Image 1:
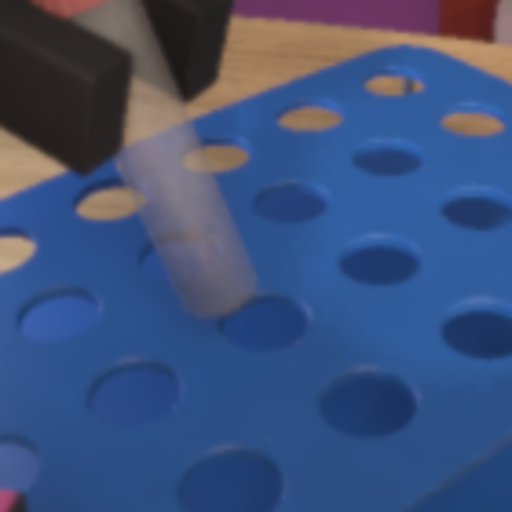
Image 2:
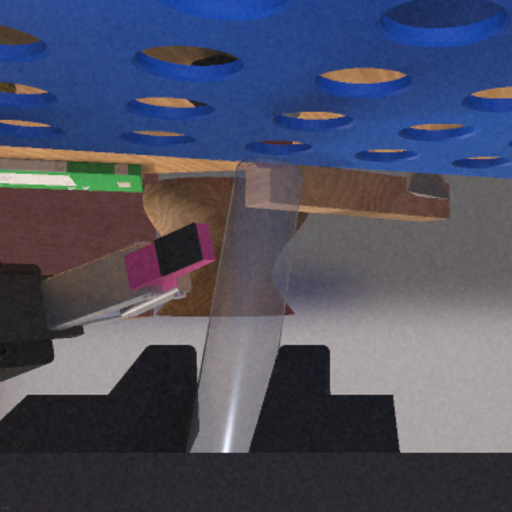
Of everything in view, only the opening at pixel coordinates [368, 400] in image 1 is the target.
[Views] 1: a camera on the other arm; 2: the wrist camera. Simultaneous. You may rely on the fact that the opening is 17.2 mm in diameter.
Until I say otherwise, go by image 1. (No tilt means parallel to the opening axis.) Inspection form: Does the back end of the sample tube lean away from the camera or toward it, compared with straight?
The back end leans 4° away from the camera.
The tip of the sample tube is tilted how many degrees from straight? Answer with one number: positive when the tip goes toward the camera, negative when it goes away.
+4°
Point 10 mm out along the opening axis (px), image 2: (278, 186)
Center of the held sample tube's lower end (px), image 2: (270, 169)
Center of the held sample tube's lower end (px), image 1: (222, 296)
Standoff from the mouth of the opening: 10.9 mm
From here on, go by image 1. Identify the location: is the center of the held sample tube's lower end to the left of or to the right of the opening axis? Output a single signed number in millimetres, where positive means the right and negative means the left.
-25.0
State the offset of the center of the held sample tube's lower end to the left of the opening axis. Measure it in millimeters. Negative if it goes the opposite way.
25.0
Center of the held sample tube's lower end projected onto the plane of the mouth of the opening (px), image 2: (271, 119)
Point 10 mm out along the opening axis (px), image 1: (368, 358)
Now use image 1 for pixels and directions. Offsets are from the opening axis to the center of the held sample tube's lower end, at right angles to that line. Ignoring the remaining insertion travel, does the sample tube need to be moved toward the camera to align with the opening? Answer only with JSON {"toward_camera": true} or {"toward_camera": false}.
{"toward_camera": true}
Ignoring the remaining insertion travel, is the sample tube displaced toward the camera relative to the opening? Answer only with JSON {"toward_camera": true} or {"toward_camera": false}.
{"toward_camera": false}
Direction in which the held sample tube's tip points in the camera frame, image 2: [0.09, -0.92, 0.38]
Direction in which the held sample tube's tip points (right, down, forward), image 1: [0.28, 0.76, 0.58]
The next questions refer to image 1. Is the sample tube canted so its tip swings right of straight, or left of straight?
Right
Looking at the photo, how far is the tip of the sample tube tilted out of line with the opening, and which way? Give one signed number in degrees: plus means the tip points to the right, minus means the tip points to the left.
16°
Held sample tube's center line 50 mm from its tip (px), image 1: (114, 54)
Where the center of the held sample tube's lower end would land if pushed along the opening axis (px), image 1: (228, 342)
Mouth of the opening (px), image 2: (279, 148)
